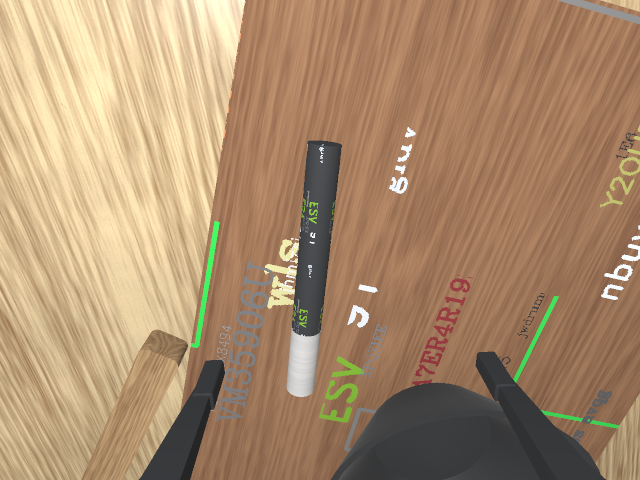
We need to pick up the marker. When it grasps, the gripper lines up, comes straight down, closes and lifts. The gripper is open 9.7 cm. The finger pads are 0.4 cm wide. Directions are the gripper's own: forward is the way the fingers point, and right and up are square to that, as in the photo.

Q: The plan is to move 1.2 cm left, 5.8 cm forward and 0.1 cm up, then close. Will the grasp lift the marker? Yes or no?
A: No

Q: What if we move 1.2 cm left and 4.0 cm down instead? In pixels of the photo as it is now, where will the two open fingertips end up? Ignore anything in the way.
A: (206, 445) and (437, 438)

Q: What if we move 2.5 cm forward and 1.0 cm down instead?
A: (237, 349) and (454, 342)

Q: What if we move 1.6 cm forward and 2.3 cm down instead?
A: (237, 387) and (457, 380)
